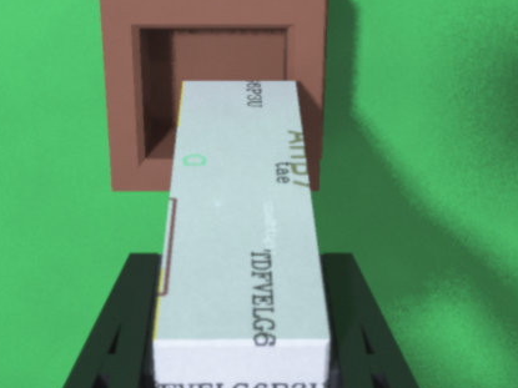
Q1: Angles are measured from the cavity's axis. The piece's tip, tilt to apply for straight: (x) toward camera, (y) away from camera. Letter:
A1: y

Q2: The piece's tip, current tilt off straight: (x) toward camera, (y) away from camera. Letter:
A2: x

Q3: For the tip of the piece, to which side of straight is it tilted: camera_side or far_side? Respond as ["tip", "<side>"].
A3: ["tip", "camera_side"]

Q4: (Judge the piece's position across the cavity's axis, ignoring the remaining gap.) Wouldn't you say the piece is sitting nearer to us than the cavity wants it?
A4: No

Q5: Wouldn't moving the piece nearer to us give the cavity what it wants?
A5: Yes

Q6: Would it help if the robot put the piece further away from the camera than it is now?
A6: No

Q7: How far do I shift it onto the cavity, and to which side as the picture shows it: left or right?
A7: 4.9 mm to the left

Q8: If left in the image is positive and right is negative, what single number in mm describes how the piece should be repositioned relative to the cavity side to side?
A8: +4.9 mm

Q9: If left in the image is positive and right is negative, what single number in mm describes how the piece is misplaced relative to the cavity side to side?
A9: -4.9 mm
